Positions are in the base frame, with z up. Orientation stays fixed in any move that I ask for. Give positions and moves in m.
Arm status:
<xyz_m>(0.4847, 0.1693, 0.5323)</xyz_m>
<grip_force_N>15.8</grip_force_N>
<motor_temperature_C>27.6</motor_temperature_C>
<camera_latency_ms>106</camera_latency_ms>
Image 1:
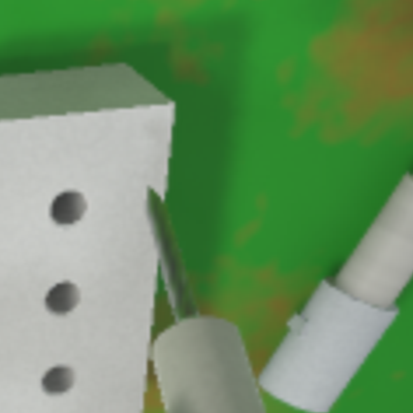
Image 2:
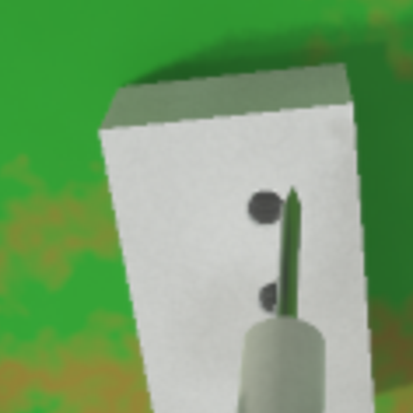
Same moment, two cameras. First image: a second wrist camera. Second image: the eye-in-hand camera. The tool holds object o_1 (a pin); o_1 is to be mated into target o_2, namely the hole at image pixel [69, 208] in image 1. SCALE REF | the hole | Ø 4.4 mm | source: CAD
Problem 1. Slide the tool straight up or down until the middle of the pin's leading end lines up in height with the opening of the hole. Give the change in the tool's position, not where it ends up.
(0.0000, 0.0000, -0.0153)
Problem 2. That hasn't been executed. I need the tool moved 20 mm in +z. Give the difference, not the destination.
(0.0000, 0.0000, 0.0200)
